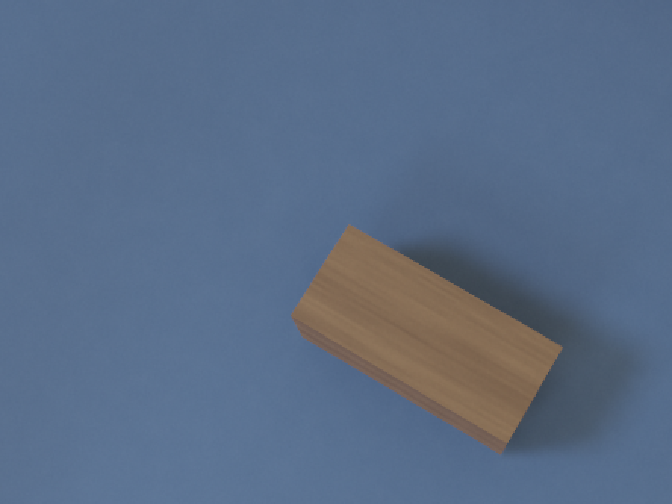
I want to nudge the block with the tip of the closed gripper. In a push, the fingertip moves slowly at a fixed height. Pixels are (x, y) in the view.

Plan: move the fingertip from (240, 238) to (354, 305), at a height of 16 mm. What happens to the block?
It slides along with almost no turn.
